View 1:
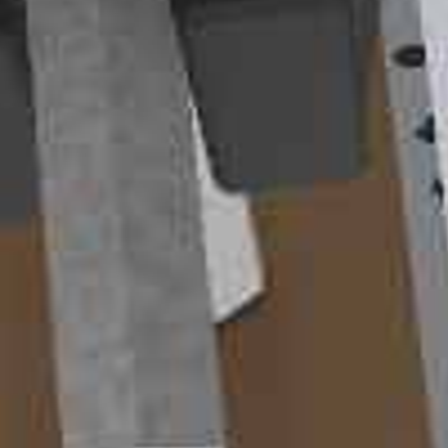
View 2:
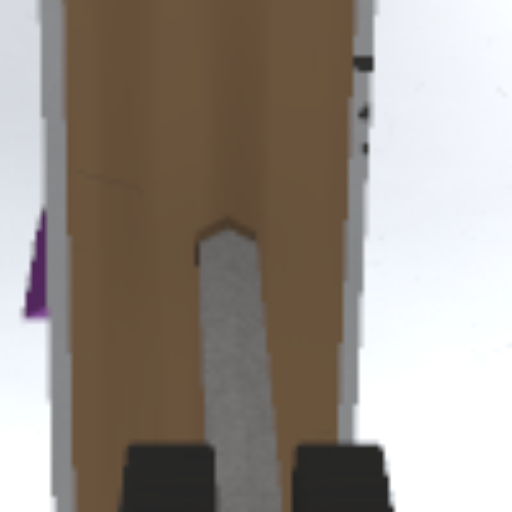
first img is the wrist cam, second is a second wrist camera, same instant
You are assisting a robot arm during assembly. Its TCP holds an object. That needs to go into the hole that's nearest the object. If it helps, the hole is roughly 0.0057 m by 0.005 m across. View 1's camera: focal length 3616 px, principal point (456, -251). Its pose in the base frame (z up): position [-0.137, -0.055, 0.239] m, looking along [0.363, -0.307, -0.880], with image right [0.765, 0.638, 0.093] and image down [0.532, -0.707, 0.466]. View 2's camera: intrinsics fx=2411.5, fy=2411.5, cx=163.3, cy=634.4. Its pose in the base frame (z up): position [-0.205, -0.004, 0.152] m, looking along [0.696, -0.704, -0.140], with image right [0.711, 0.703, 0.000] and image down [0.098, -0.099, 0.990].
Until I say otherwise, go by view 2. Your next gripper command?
It's lined up and straight, so push it straight in.
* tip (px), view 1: (213, 270)
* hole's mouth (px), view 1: (214, 279)
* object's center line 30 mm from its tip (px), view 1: (166, 88)
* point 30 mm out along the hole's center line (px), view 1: (165, 102)
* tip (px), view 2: (227, 258)
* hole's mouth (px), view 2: (226, 249)
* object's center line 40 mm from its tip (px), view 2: (243, 489)
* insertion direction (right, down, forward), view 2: [0.00, -0.52, 0.85]
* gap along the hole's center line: 1.8 mm
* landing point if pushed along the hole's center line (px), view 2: (227, 249)
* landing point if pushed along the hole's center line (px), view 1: (215, 279)
